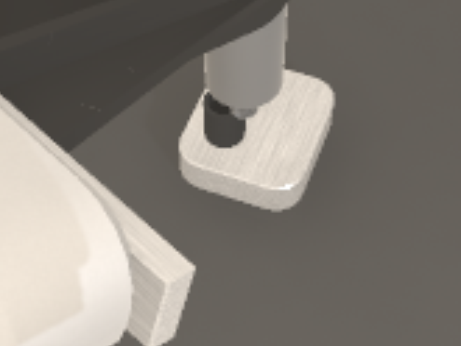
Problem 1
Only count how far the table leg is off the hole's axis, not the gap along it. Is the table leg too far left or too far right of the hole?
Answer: right
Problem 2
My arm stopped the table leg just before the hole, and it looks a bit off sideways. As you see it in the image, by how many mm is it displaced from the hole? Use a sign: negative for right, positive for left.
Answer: -5.3 mm
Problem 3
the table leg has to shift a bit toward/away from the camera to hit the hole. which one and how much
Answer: away, 2.6 mm
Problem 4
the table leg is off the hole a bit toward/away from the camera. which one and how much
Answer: toward, 2.6 mm
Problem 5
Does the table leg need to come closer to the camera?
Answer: No.
